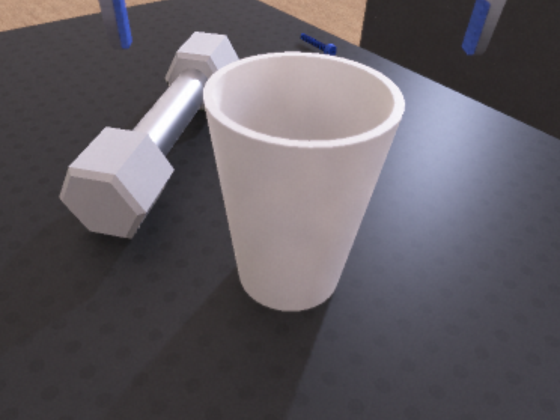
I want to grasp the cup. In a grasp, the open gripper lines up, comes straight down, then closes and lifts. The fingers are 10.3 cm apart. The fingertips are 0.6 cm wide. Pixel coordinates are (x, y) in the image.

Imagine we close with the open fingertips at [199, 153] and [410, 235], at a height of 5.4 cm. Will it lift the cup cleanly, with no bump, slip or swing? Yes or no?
Yes
